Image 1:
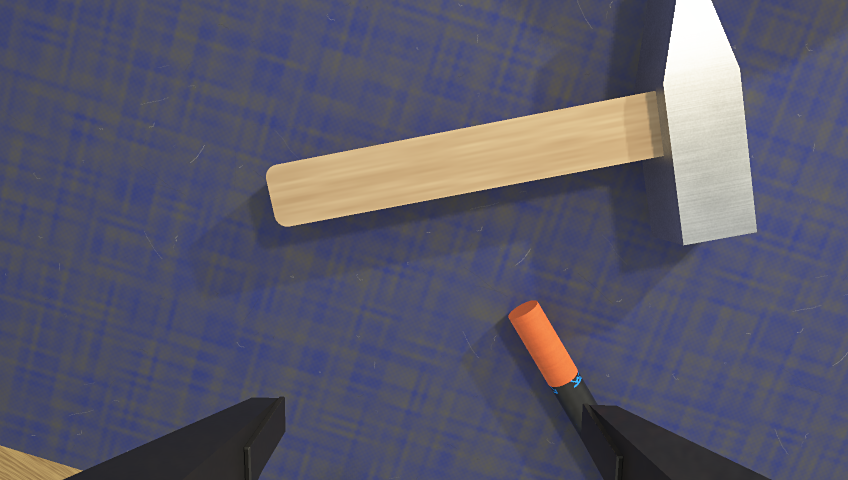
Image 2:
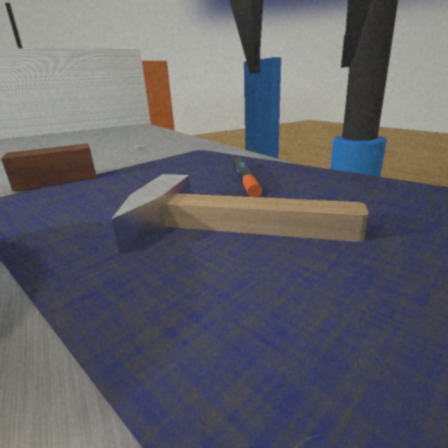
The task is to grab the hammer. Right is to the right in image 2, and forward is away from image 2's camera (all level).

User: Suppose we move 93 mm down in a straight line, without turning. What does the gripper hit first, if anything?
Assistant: Nothing
